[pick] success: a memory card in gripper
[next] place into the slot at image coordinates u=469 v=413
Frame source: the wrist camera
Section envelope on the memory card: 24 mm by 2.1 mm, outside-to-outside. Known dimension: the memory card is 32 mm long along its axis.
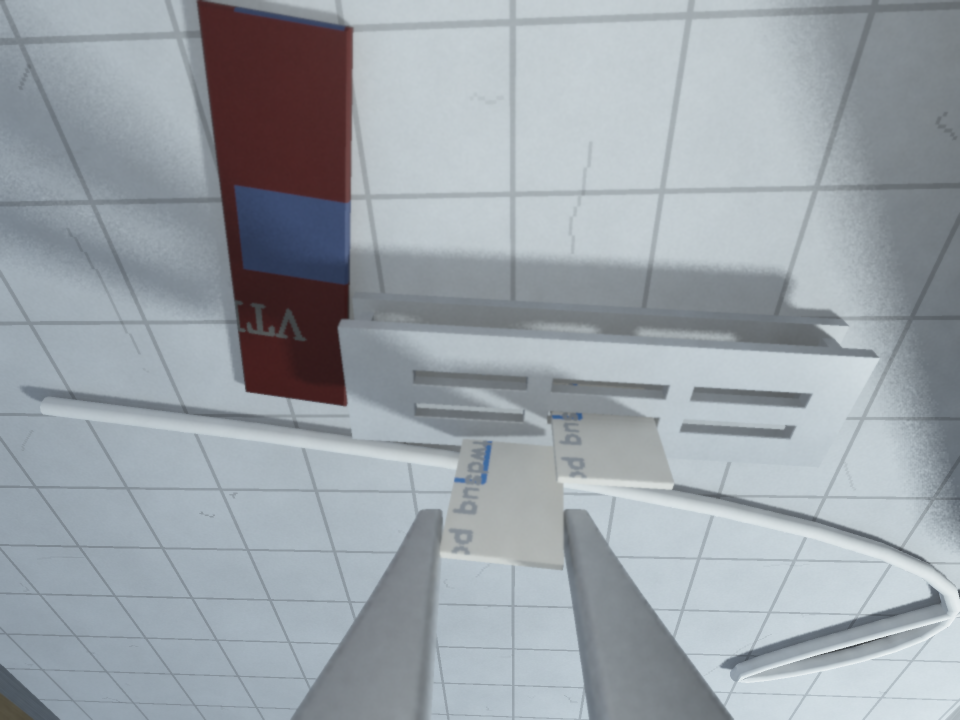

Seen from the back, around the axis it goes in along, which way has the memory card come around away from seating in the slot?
Counterclockwise
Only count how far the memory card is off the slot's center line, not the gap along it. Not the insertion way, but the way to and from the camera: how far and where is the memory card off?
7.5 mm too far from the camera
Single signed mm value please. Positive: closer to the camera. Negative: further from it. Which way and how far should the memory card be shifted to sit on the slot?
7.5
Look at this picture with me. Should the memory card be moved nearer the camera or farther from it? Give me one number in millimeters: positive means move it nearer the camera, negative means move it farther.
+7.5 mm
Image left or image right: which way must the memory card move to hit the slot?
Image left
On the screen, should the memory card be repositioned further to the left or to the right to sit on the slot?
It should be repositioned further to the left.
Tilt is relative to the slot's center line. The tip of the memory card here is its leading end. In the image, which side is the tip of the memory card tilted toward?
Right
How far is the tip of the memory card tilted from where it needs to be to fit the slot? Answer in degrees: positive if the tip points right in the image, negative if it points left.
+4°
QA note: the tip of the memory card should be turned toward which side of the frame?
Left
